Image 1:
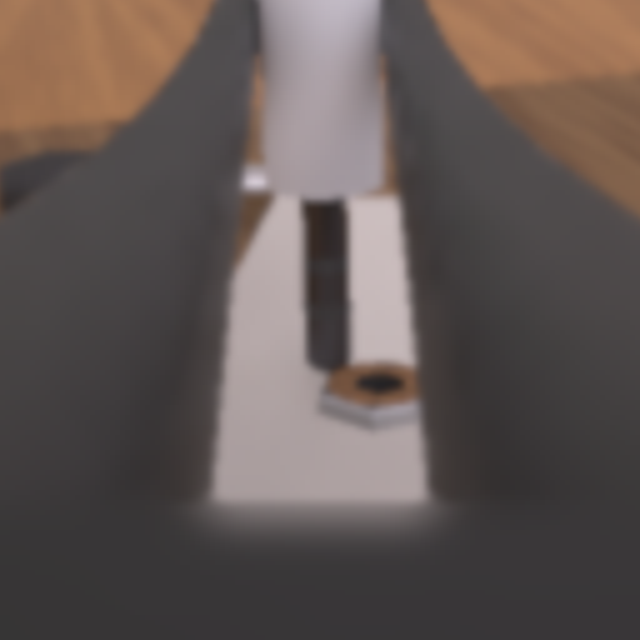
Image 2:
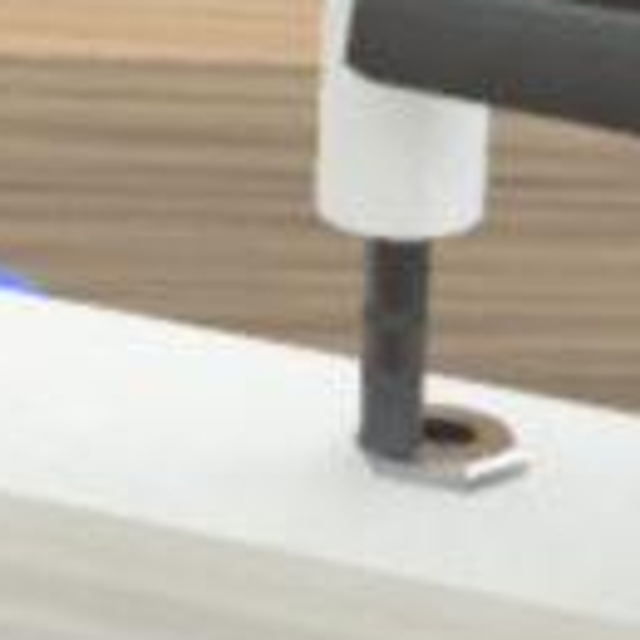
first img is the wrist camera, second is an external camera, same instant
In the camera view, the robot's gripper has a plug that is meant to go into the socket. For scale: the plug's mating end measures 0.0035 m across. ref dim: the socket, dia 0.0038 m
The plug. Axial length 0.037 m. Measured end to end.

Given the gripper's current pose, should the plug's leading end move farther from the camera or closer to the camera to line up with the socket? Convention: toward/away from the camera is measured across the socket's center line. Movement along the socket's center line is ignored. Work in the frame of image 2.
Farther

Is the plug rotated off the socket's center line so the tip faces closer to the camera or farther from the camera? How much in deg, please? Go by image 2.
Farther, 0.7°

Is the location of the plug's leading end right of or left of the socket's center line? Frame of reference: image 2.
Left

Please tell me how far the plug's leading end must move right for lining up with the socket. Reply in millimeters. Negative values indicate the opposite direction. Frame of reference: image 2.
2.8
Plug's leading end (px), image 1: [329, 366]
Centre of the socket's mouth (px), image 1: [379, 383]
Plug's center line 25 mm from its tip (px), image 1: [320, 35]
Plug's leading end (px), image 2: [389, 448]
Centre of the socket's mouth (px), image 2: [443, 432]
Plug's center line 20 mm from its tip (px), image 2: [404, 100]
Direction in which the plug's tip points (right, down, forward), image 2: [0.01, 0.92, 0.38]
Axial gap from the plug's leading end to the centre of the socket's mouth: 0.2 mm
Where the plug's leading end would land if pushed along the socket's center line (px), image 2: [389, 452]
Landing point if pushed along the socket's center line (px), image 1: [329, 369]

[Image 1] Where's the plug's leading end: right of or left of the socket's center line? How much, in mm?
Left, 3.7 mm

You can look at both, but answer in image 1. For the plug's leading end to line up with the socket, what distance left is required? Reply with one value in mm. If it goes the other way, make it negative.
-3.7

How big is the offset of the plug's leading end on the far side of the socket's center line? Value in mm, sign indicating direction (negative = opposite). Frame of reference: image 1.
2.5

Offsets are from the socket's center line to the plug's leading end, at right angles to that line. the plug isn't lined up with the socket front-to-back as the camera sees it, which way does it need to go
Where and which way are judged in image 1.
forward, toward the camera
